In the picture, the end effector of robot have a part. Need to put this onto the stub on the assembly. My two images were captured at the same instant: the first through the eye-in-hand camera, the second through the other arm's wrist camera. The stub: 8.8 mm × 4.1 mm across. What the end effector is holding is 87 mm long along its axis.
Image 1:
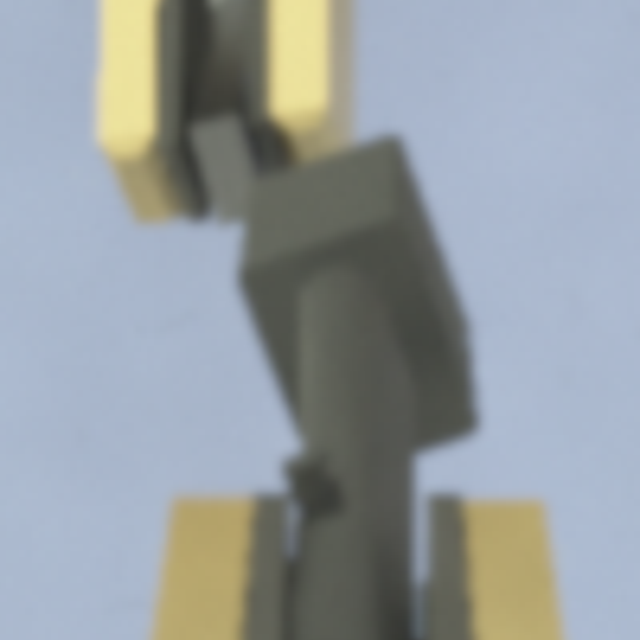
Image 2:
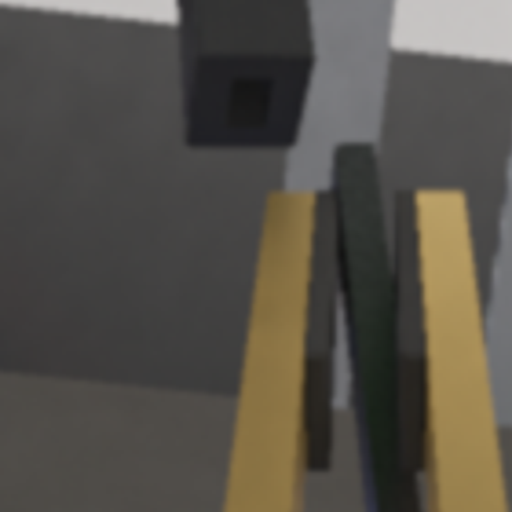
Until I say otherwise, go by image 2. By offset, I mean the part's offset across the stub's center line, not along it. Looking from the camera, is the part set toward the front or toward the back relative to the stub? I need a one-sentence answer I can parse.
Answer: It is set toward the back.

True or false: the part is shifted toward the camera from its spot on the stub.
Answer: False

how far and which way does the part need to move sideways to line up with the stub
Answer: 10.3 mm right

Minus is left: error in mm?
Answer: -10.3 mm

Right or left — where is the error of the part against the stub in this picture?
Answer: Left
